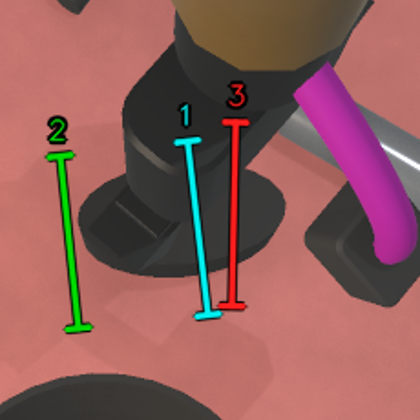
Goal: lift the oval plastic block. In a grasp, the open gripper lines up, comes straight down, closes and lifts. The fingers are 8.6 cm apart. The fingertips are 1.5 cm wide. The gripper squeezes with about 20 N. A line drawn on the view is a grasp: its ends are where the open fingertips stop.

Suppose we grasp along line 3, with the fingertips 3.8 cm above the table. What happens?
The fingers miss it, and close on air.
